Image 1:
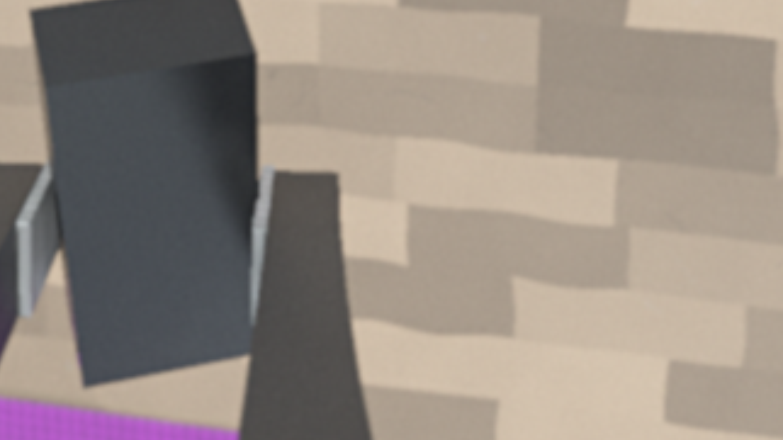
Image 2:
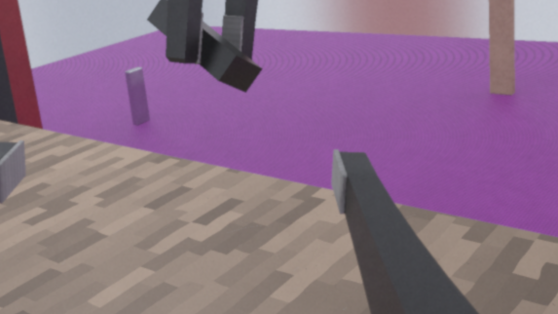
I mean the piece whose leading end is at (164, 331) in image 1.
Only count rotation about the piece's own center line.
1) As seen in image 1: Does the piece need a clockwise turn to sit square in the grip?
Yes
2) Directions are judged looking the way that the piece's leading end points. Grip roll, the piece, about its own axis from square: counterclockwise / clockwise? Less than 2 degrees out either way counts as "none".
Counterclockwise
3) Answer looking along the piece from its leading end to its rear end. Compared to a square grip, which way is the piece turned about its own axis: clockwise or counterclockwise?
Clockwise
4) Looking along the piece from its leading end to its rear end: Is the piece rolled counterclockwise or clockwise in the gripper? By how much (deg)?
Clockwise, 16 degrees
